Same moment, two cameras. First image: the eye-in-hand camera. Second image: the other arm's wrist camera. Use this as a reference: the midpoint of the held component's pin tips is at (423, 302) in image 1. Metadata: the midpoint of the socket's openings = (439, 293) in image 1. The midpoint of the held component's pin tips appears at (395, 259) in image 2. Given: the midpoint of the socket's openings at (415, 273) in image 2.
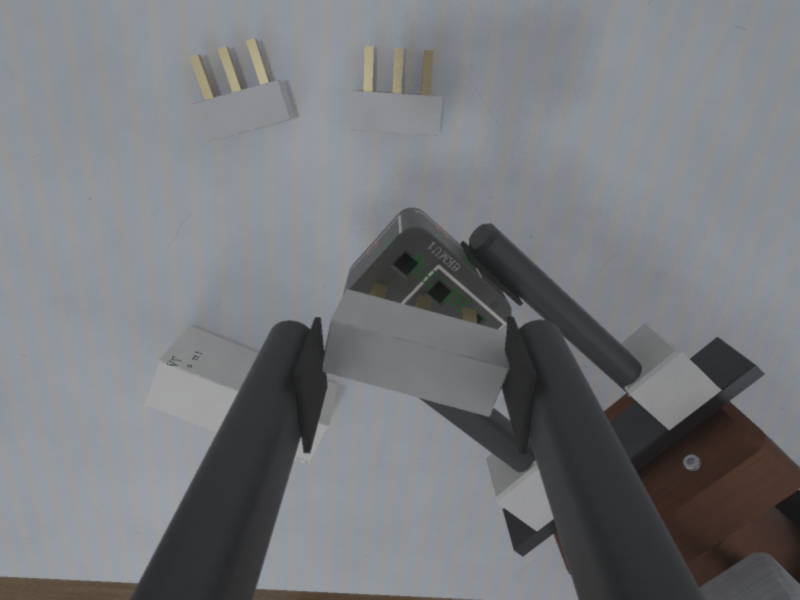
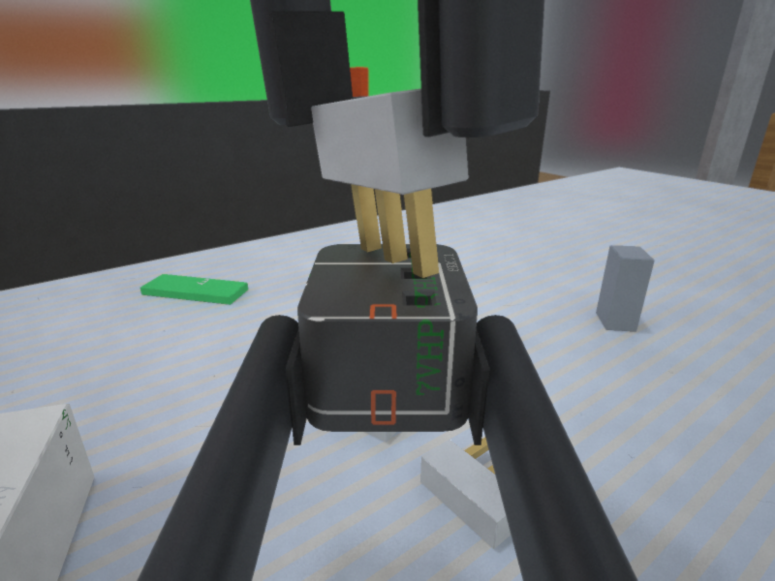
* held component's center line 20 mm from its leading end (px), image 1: (417, 340)
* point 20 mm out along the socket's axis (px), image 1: (447, 325)
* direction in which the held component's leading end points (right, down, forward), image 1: [0.11, -0.43, 0.90]
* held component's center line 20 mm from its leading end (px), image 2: (383, 163)
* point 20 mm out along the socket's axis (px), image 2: (418, 176)
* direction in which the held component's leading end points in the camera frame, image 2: [0.13, 0.92, 0.36]
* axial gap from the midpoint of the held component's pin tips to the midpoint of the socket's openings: 2 mm
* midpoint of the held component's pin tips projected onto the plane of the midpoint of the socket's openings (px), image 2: (395, 269)
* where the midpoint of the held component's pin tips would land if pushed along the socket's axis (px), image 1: (423, 299)
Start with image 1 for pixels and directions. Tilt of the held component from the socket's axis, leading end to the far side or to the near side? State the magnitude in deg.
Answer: 2° to the near side
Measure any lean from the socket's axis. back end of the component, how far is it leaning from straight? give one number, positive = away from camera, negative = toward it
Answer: +2°
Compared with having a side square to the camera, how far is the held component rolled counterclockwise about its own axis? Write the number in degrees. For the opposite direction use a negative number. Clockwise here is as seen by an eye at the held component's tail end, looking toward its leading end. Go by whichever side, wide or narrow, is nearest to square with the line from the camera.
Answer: -6
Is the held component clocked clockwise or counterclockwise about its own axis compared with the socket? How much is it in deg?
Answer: 28° counterclockwise
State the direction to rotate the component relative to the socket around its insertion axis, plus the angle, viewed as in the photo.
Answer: clockwise, 28°
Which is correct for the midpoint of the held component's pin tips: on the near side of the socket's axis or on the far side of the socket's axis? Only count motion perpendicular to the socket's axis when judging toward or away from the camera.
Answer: far side
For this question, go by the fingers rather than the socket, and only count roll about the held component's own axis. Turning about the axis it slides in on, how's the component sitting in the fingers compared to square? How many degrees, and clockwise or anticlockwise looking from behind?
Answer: 14 degrees clockwise
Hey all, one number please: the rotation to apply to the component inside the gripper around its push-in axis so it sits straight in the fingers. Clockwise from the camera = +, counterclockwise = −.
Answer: -14°
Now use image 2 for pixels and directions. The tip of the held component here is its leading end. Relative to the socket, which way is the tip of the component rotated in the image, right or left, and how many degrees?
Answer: Right, 8 degrees
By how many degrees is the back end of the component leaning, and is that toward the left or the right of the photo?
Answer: 8°, toward the left.
